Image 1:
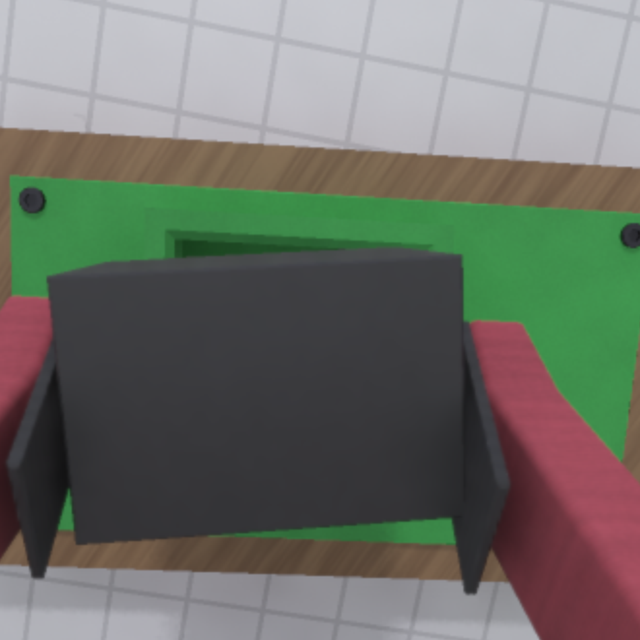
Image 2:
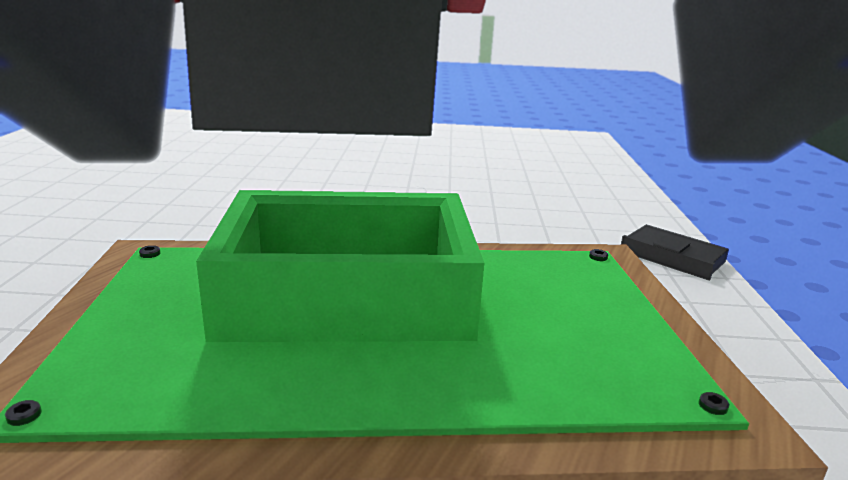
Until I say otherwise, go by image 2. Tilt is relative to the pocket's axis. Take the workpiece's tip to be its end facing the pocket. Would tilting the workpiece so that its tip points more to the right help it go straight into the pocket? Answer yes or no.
yes
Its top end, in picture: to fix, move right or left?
left
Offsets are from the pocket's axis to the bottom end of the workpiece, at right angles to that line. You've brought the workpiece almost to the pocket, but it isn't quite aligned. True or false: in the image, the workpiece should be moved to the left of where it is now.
False
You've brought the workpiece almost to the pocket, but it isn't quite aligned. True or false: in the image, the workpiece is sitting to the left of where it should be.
True
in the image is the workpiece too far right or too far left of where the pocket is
too far left
